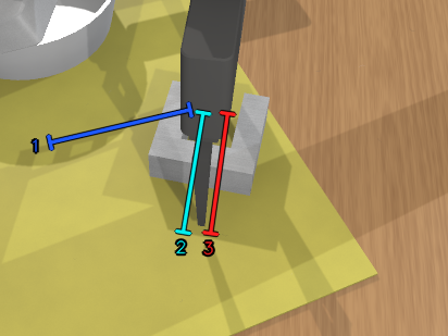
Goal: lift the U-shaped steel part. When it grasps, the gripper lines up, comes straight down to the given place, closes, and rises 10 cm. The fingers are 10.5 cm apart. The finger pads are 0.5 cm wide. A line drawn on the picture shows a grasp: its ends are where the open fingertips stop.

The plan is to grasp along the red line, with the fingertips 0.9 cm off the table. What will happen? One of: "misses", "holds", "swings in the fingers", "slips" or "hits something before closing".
holds
